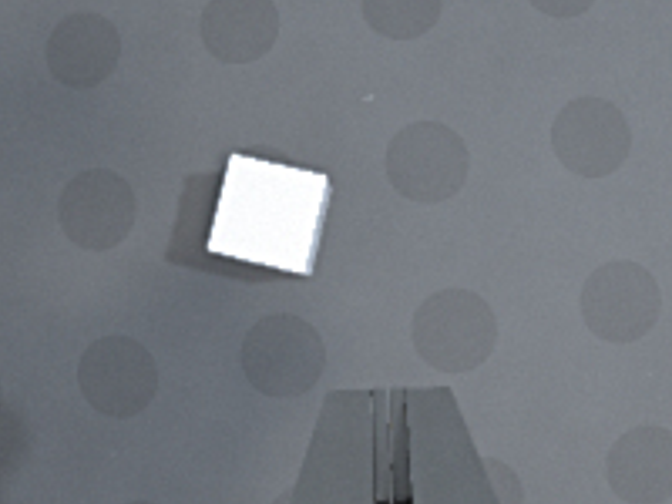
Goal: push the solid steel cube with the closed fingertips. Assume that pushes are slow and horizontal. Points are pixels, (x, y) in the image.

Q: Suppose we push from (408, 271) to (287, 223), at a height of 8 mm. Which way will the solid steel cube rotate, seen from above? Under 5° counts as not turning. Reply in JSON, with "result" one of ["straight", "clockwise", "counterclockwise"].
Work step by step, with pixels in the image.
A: In the image, it goes mostly left.
The center of mass is at (272, 218).
The push's line passes through the center of mass.
Pushing left, through the center of mass, slides it with almost no turn.
Answer: {"result": "straight"}
